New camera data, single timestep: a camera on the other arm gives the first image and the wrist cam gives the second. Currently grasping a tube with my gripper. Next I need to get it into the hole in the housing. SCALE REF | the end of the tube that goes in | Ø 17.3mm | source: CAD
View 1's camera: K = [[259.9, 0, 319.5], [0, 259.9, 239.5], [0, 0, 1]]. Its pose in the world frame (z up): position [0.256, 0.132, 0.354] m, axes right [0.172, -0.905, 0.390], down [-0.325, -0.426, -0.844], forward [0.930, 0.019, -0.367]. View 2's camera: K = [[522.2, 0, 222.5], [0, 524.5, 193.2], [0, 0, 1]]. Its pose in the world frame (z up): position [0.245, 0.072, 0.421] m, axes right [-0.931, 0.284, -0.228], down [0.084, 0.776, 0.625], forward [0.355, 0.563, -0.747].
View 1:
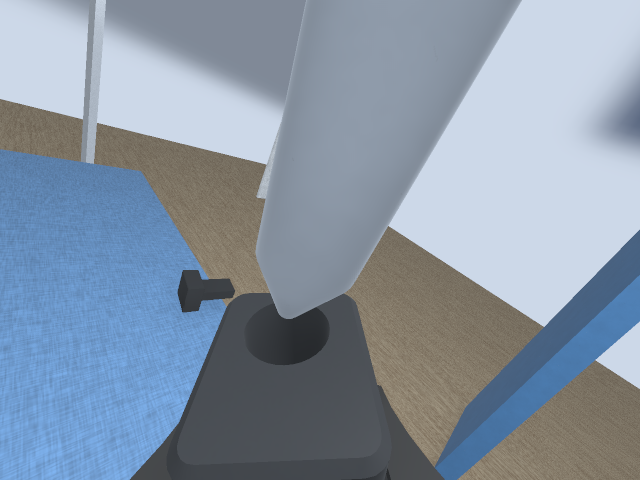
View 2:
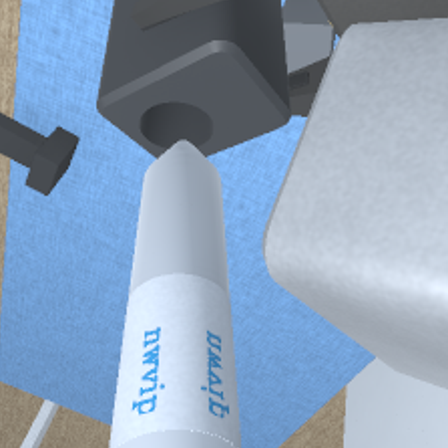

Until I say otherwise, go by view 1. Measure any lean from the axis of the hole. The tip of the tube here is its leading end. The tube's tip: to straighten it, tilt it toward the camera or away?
Toward, by 15.5°.
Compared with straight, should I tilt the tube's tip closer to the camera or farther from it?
Closer to the camera.
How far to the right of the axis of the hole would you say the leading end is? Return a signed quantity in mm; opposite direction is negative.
+0.3
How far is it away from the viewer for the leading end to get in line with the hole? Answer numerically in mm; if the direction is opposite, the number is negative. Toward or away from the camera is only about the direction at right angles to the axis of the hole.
+3.0
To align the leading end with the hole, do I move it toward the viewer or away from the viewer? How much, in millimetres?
away, 3.0 mm
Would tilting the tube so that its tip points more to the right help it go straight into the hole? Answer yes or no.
yes
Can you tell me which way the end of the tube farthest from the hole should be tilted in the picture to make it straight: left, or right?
Left
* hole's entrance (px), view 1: (287, 328)
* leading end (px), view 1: (287, 309)
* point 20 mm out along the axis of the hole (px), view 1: (283, 250)
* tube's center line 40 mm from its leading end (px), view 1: (369, 99)
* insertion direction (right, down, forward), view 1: [-0.02, 0.90, 0.44]
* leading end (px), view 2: (183, 147)
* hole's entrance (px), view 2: (176, 127)
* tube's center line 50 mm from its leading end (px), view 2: (179, 304)
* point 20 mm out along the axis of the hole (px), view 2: (172, 193)
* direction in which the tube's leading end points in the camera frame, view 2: [-0.05, -0.60, 0.80]
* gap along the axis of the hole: 8.0 mm
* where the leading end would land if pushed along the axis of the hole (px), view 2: (184, 122)
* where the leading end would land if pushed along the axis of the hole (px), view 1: (289, 338)
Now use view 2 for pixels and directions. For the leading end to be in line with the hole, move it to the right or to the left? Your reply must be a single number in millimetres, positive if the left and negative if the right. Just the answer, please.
+2.0
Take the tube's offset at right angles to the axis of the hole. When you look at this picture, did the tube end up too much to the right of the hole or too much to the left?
right
